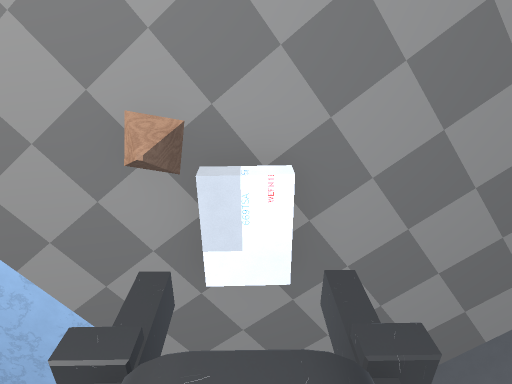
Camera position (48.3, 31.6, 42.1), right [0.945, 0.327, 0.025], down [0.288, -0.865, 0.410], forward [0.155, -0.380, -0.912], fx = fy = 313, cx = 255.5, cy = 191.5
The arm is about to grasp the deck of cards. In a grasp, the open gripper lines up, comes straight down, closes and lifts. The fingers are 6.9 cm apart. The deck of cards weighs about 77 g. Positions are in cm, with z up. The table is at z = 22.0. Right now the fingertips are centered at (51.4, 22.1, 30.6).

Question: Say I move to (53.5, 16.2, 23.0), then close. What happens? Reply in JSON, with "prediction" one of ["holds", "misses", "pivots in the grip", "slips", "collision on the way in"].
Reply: {"prediction": "holds"}
